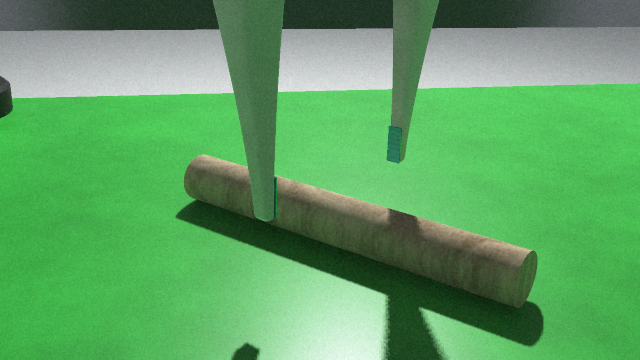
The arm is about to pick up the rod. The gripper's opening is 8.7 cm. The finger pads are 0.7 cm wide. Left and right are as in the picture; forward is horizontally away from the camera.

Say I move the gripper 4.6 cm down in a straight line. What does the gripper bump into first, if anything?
The table
